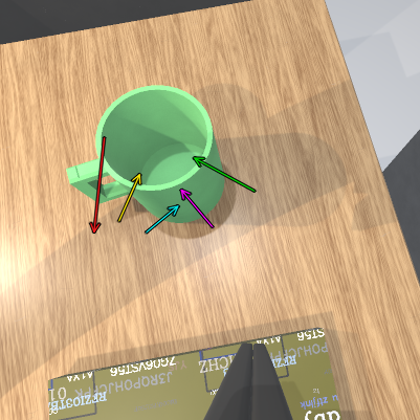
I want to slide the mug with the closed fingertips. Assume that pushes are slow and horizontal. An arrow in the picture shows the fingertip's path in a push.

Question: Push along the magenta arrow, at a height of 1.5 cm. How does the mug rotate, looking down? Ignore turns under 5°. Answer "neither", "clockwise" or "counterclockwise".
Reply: neither
